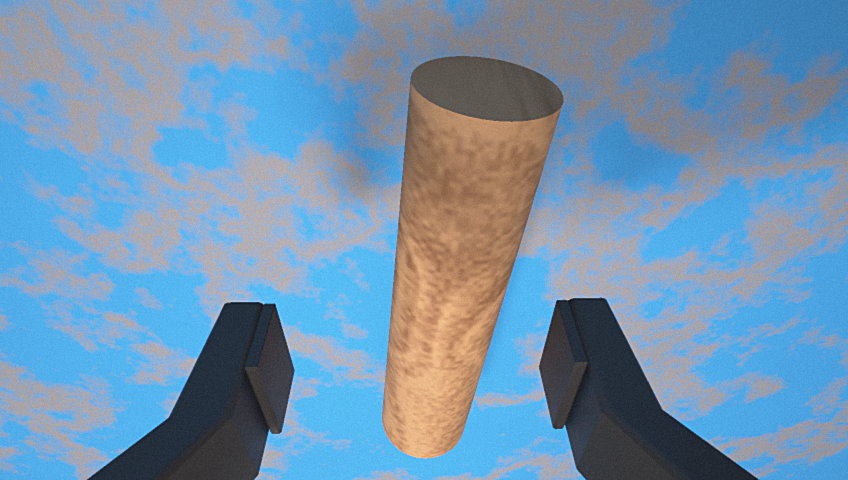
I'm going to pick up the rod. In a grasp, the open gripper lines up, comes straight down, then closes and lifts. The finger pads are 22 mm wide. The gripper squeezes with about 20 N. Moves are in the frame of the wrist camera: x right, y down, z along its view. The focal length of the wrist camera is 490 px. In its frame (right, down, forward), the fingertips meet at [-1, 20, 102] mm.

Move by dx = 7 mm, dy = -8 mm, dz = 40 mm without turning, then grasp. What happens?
It's held firmly, and lifts cleanly.

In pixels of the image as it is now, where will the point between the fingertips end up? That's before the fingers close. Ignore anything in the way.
[444, 282]

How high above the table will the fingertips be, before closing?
8 mm

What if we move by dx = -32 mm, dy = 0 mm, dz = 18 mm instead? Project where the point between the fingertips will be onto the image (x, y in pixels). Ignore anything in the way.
[287, 321]

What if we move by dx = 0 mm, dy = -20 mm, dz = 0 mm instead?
[416, 241]

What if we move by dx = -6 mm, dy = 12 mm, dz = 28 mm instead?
[397, 362]

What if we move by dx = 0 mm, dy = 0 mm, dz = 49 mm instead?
[419, 304]

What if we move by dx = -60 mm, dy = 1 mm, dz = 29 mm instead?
[192, 319]
